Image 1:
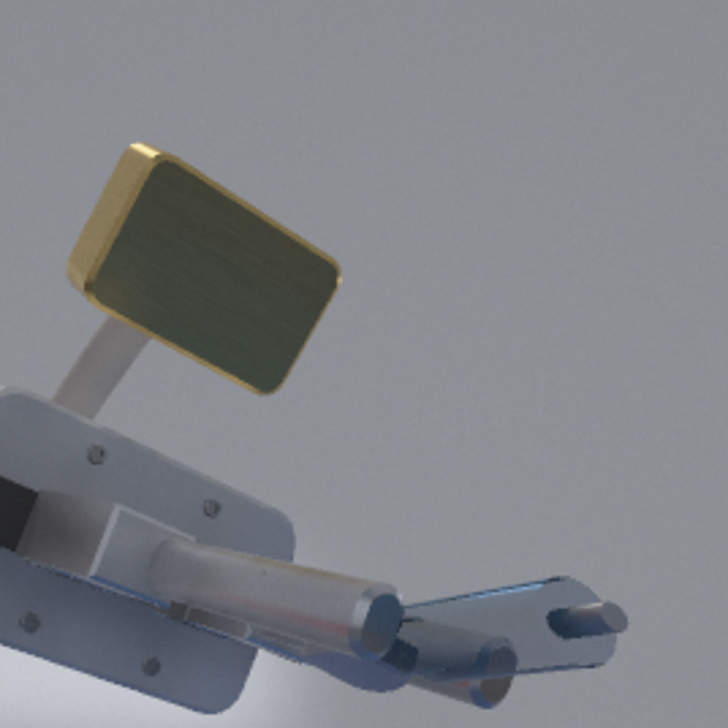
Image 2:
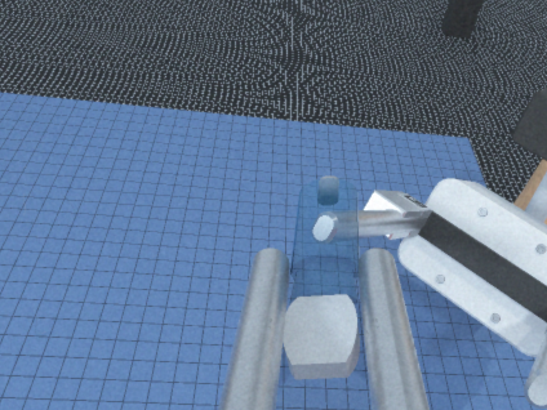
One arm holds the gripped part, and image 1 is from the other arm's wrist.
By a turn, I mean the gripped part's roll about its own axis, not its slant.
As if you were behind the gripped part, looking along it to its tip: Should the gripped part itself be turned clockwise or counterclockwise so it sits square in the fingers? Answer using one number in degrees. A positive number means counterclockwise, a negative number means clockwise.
-7
